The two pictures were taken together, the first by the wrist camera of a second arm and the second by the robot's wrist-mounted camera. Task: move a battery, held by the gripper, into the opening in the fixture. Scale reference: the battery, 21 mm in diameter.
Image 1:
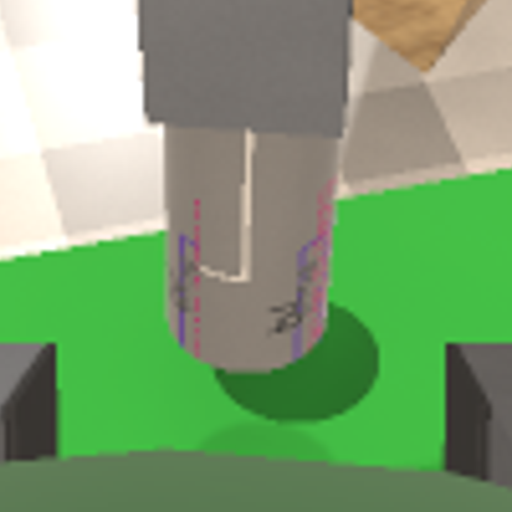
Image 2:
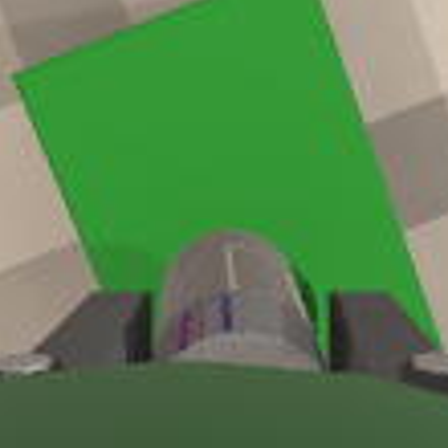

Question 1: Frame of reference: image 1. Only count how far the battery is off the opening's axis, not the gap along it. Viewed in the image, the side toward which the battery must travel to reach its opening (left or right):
Right

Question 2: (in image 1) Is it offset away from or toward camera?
Toward
